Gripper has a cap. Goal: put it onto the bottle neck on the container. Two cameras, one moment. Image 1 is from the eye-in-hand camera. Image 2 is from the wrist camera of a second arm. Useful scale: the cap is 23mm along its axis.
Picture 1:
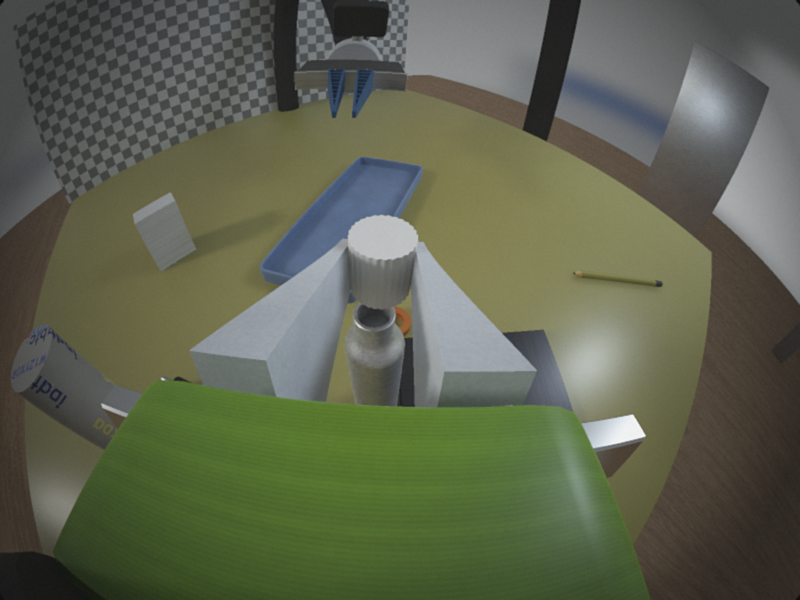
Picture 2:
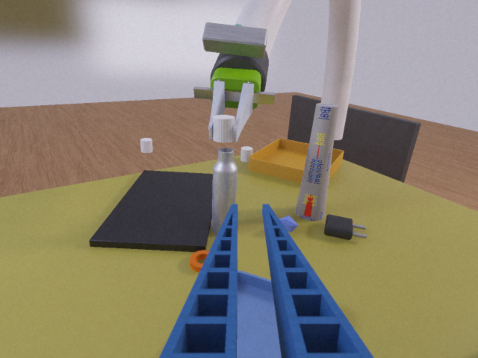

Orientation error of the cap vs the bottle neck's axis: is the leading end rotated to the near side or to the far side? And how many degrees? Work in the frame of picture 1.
2 degrees to the far side

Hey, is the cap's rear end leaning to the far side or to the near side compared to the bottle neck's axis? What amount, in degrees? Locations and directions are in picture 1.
2 degrees to the near side

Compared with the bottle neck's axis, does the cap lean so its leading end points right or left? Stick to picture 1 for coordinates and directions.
left

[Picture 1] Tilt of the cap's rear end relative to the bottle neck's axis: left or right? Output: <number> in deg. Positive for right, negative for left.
2

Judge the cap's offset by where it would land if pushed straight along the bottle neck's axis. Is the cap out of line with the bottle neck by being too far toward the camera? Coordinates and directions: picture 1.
No

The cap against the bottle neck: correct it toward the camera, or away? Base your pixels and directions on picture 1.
toward the camera

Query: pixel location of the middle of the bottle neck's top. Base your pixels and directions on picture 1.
(374, 313)

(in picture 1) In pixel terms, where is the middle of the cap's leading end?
(380, 285)

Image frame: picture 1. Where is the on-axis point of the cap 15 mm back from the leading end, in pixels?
(382, 254)

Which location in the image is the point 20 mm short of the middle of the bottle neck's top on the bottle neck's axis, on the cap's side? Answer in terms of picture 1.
(373, 275)

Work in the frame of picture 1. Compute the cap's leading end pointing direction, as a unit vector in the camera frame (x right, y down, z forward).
[-0.08, 0.62, 0.78]

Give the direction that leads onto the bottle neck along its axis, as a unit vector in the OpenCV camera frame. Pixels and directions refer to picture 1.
[-0.05, 0.64, 0.76]

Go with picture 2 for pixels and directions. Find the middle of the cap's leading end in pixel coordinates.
(223, 139)

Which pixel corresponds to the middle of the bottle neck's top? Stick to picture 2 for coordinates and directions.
(226, 150)

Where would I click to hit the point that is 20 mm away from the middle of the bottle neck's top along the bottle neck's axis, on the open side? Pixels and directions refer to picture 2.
(226, 130)

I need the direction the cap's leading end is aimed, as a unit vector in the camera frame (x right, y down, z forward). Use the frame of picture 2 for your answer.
[-0.02, 0.93, 0.38]

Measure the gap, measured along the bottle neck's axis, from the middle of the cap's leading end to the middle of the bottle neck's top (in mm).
11.6

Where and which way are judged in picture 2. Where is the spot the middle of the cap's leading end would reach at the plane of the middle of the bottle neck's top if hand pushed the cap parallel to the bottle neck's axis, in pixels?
(223, 150)

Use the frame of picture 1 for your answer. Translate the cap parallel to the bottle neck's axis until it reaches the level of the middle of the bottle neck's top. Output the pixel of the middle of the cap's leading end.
(380, 306)

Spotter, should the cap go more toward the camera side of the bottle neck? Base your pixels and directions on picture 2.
No
